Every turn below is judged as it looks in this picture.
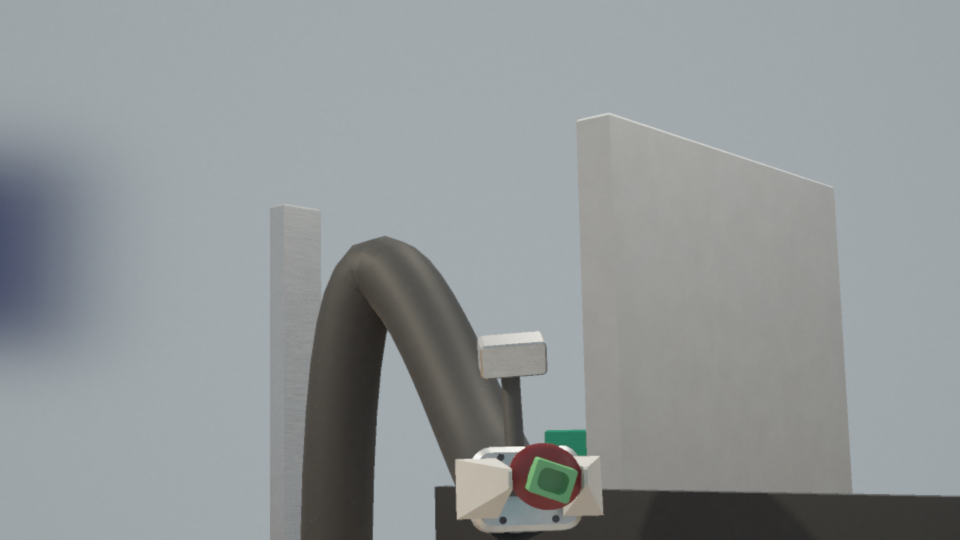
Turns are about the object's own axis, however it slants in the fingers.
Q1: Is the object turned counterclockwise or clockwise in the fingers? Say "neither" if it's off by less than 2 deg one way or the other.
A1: clockwise

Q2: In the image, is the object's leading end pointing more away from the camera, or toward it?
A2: toward

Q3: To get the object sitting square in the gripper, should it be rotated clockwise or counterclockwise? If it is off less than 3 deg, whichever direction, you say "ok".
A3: counterclockwise
